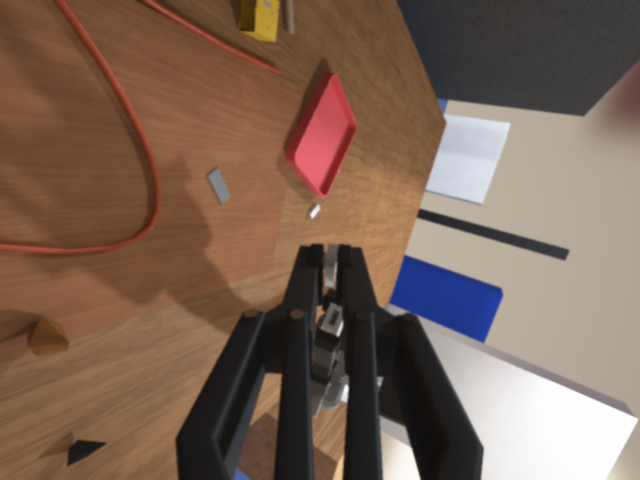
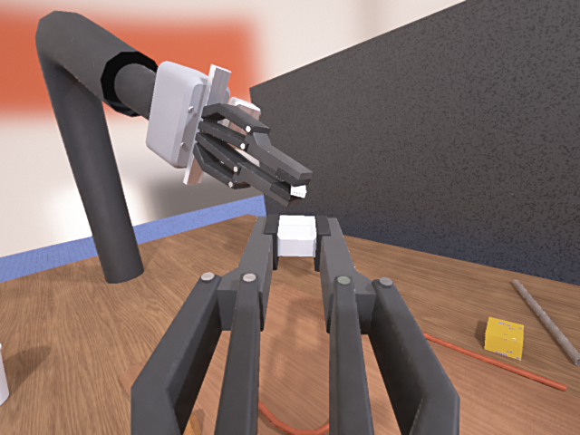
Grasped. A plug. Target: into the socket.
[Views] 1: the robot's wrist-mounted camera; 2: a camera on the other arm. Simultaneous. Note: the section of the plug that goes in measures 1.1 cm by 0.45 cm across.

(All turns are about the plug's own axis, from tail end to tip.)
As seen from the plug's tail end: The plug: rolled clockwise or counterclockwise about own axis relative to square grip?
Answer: clockwise

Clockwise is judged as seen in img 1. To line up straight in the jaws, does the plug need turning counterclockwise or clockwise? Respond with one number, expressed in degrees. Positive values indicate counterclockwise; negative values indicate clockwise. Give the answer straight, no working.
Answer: 7.4
